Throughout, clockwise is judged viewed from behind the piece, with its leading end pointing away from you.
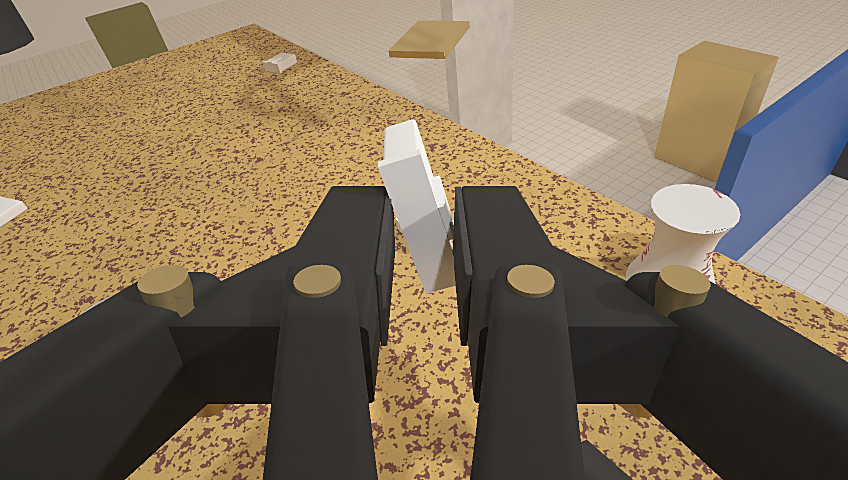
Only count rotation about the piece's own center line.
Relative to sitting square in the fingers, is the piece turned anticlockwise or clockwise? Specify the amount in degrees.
17° anticlockwise

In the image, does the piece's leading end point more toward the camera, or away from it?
Away

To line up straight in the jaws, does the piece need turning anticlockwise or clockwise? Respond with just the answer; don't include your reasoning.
Clockwise
